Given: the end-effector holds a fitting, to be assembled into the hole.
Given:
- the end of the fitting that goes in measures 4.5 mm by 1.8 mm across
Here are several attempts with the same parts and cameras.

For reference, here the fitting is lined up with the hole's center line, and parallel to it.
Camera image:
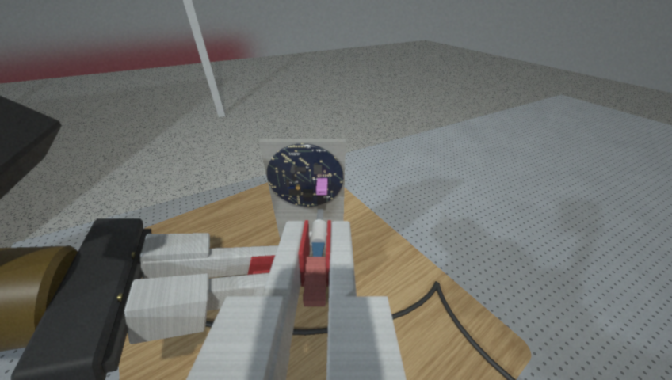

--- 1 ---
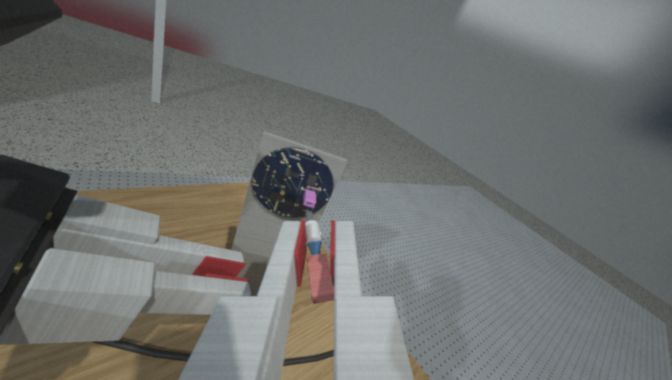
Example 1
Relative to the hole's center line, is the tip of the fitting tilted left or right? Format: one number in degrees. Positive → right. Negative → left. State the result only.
-6

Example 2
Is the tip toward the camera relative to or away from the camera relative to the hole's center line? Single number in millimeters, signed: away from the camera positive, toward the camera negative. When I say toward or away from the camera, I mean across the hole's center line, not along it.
1

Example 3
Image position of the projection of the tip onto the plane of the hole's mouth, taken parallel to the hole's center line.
x=309, y=205

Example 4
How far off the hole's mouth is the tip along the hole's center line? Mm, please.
9 mm

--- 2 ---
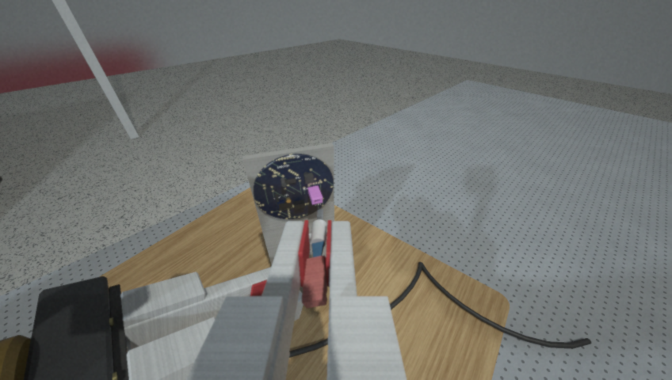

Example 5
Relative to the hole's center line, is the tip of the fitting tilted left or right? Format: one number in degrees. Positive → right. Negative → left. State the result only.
16

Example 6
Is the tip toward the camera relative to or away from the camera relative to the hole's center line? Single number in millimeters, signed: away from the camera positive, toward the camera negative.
-1

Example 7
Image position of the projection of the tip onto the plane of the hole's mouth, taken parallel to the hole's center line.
x=316, y=200

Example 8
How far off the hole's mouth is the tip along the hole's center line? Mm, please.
12 mm

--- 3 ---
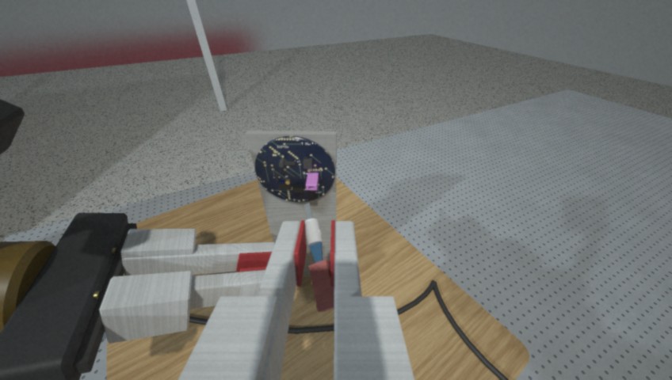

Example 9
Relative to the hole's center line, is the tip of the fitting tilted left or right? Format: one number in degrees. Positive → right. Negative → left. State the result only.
-17

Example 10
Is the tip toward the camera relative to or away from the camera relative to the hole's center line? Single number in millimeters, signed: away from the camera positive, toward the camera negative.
1

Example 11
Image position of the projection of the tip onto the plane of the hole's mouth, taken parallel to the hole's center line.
x=309, y=188

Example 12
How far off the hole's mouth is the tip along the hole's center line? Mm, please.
17 mm

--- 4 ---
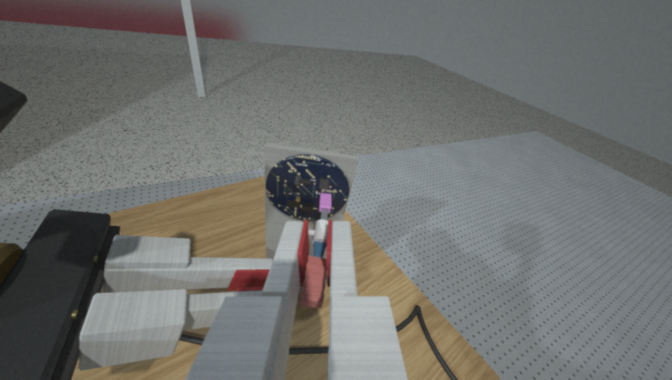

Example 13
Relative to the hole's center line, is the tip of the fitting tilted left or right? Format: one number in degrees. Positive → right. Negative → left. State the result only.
4

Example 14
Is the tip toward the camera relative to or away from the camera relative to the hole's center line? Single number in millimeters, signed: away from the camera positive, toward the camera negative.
0

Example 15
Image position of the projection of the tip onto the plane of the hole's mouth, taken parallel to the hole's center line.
x=325, y=209

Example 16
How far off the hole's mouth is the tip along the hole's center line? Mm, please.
0 mm

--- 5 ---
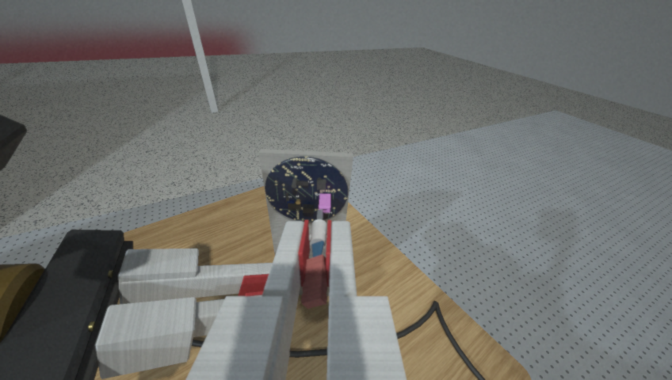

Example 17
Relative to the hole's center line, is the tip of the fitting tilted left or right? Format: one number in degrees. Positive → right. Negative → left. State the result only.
0

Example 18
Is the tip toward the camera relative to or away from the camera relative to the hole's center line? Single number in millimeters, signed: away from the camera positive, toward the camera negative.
0

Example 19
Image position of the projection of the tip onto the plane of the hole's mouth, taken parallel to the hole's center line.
x=320, y=210

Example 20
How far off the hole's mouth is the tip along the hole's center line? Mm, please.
0 mm

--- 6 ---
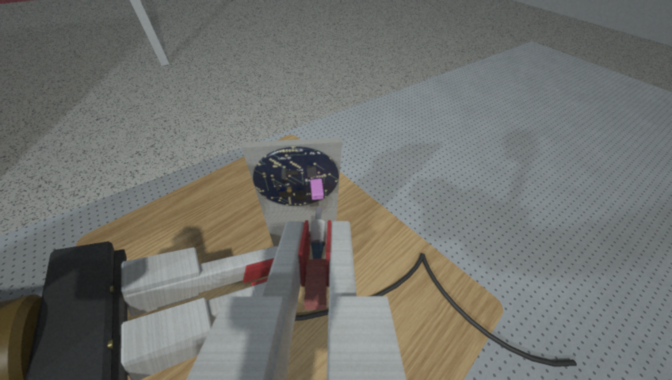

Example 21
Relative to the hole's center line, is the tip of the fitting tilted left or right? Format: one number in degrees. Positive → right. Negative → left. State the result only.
6

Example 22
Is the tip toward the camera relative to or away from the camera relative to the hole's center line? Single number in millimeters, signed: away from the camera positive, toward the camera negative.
4

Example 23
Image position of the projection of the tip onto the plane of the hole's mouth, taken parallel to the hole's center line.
x=318, y=200

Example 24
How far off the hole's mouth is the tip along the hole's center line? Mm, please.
7 mm

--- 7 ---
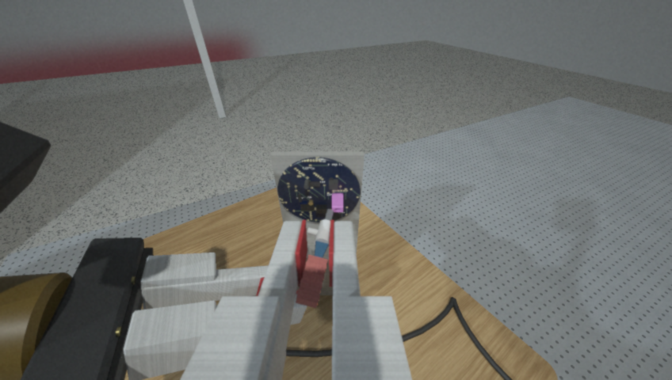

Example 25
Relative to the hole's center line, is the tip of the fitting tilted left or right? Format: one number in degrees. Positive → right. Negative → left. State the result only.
9

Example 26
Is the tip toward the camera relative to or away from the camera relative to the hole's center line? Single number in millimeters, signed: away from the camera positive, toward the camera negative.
0

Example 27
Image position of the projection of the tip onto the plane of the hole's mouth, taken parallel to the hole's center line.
x=330, y=209

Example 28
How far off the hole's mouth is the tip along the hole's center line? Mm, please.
0 mm
